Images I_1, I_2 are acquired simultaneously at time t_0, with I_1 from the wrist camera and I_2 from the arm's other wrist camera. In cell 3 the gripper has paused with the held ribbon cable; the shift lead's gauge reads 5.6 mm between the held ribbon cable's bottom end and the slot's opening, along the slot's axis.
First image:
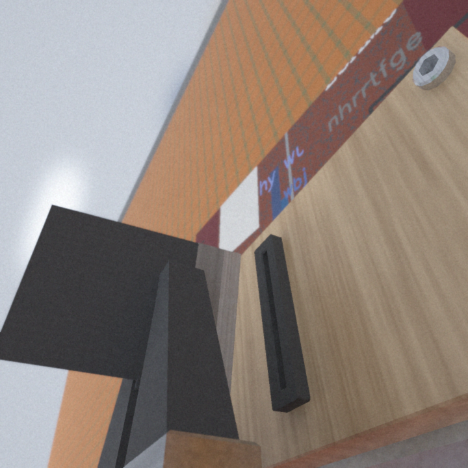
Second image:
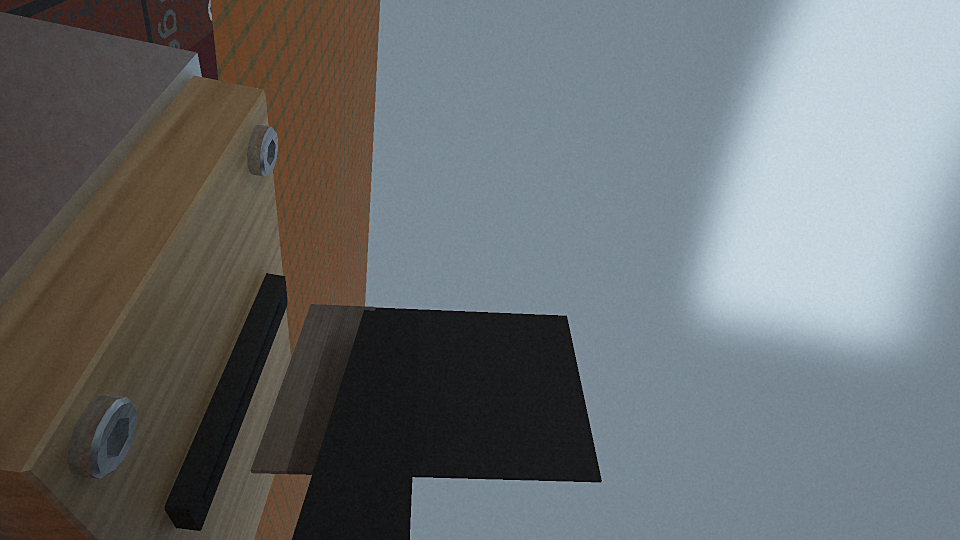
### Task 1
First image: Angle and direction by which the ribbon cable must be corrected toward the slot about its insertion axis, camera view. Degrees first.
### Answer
12° counterclockwise
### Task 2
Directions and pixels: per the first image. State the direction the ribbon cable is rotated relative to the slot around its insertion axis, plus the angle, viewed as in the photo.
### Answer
clockwise, 12°
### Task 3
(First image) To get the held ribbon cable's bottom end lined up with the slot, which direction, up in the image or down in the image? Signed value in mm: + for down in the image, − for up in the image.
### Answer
-2.9
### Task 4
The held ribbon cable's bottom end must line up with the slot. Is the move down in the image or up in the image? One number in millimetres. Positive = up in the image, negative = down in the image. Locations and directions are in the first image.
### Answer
2.9
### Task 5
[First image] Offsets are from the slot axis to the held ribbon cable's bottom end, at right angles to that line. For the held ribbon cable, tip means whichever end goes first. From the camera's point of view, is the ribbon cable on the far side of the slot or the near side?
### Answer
The far side
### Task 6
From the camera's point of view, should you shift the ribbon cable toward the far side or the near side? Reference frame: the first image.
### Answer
The near side
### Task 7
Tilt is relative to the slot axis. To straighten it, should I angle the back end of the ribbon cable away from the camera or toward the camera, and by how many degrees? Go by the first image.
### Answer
Toward the camera, 8 degrees
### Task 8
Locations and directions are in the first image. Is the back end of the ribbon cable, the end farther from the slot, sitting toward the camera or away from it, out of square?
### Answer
Away from it
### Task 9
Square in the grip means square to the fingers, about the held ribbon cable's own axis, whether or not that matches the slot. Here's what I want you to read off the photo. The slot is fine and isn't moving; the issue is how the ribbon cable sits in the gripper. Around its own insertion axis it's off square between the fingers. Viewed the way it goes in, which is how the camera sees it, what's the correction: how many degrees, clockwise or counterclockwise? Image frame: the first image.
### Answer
12 degrees counterclockwise
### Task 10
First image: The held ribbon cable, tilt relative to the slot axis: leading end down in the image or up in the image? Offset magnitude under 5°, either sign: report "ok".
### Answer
ok
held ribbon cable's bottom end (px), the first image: (235, 317)
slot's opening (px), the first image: (271, 311)
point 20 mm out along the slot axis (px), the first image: (180, 288)
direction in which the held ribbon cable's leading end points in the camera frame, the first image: [0.92, 0.26, 0.28]
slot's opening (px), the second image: (248, 387)
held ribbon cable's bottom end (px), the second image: (285, 375)
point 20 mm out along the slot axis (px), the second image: (390, 409)
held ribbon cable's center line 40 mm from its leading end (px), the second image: (579, 386)
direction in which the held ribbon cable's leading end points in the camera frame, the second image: [-1.00, -0.05, -0.05]
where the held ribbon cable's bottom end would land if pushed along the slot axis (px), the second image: (243, 368)
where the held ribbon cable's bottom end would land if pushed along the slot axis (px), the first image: (258, 322)
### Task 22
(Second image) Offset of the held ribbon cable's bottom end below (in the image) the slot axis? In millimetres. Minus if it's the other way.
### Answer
-2.4
